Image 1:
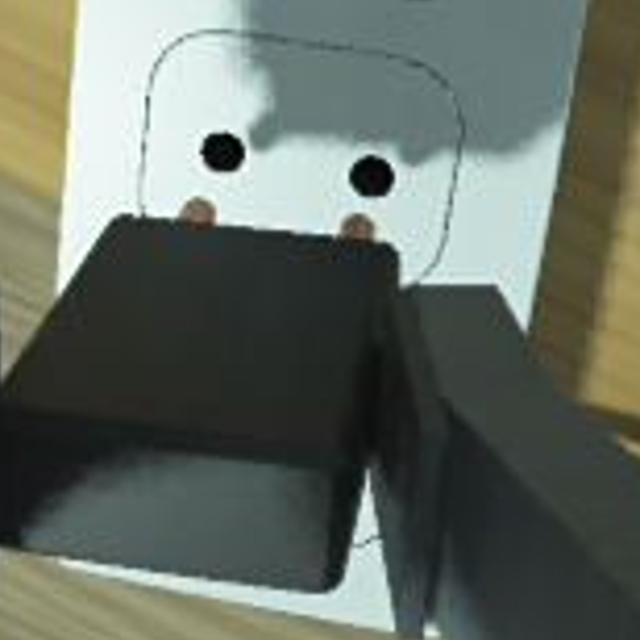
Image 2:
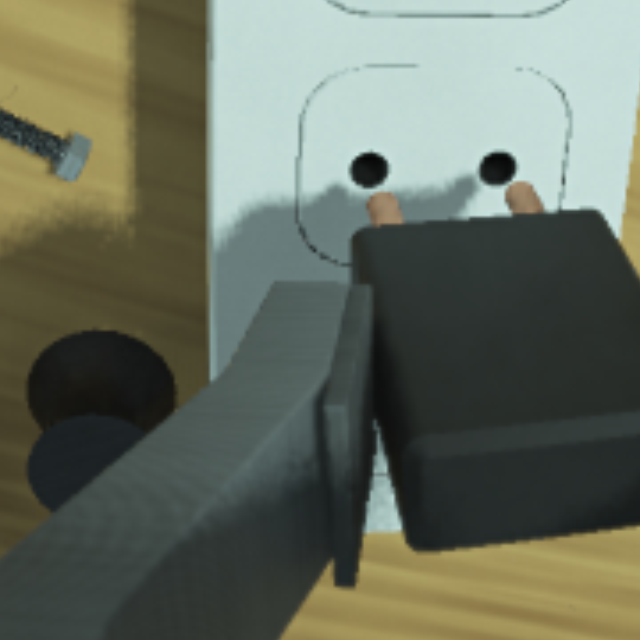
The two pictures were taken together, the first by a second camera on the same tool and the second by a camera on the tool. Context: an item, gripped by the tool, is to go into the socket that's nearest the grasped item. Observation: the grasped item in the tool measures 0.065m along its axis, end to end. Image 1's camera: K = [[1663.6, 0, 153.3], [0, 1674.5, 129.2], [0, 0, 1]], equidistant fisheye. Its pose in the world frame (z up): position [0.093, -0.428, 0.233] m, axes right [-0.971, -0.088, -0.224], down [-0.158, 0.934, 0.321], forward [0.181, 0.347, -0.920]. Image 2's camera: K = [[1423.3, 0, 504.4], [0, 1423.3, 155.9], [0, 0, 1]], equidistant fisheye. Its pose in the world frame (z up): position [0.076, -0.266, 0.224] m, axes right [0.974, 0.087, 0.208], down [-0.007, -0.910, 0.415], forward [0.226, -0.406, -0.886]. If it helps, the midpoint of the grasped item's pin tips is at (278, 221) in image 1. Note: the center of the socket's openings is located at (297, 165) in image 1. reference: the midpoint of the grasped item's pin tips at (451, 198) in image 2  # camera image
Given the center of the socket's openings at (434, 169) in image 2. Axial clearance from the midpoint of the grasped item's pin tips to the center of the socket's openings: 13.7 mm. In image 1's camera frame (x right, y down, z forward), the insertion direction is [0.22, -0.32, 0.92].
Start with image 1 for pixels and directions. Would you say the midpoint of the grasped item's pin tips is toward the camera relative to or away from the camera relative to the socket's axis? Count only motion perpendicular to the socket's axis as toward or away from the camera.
away
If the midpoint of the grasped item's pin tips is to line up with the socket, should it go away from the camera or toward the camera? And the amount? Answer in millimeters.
toward, 2.0 mm
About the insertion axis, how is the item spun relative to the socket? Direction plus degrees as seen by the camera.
CCW 4°
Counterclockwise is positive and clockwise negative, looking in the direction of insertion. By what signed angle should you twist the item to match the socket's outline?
-4°
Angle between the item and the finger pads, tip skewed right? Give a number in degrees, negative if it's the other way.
13
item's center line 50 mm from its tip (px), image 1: (192, 425)
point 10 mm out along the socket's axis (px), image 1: (284, 193)
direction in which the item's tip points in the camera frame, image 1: [0.22, -0.32, 0.92]
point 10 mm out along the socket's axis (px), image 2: (445, 199)
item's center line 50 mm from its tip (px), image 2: (533, 405)
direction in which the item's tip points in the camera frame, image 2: [-0.21, -0.41, 0.89]
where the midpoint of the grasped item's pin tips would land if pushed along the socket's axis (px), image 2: (434, 156)
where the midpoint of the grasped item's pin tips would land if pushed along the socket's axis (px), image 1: (295, 180)
